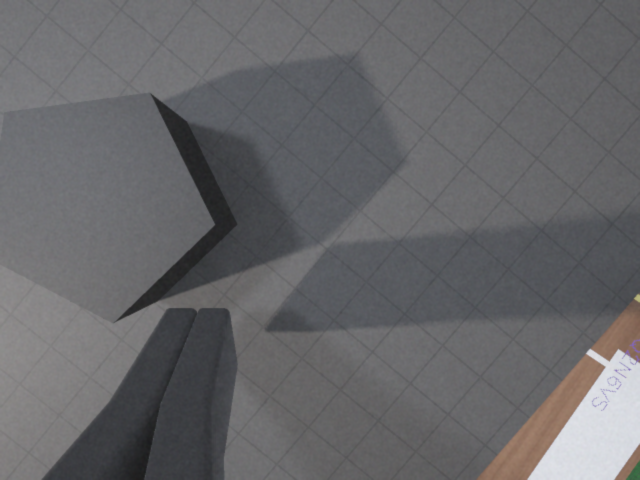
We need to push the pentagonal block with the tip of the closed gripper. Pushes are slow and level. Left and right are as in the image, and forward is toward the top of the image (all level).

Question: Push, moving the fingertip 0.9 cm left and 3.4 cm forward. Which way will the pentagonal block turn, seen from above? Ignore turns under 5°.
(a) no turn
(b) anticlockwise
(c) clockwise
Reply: b

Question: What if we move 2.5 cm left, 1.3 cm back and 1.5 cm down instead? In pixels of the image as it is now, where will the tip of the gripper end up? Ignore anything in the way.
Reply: (141, 365)
